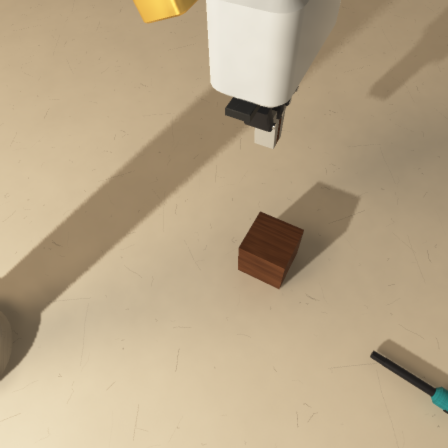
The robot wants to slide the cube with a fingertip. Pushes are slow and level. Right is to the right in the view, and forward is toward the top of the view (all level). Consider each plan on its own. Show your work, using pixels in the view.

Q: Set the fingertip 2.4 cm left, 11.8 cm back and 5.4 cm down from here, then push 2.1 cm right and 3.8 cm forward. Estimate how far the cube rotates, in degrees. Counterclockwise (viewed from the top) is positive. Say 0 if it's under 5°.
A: Center of mass: (269, 250)
Path: (240, 299) to (264, 255)
Looking along the push, its line passes 0.1 cm left of the center of mass.
That leaves almost no lever to turn it.
Answer: 0

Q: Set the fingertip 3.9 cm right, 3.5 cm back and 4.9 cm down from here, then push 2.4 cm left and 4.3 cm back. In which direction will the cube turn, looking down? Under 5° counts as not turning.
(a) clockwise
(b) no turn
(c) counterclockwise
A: Center of mass: (269, 250)
Path: (309, 207) to (287, 250)
Looking along the push, its line passes 1.5 cm left of the center of mass.
Pushing on the left turns it clockwise.
Answer: a
